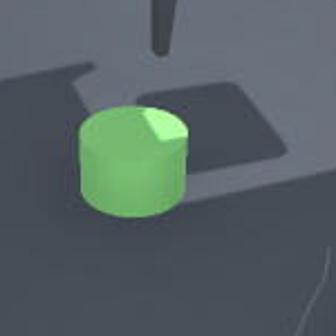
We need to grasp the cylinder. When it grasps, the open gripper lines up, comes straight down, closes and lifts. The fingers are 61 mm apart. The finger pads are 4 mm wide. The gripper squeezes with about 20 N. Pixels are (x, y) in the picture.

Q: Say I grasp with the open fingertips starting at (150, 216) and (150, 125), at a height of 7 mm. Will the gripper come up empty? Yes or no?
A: No
